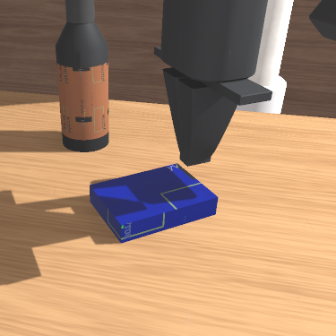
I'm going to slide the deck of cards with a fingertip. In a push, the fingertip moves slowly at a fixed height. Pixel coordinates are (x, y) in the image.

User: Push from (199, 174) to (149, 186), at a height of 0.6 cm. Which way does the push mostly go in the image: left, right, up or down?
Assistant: left

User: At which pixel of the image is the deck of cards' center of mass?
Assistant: (151, 199)

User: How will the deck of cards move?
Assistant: It slides, and turns counterclockwise by about 20° (seen from above).
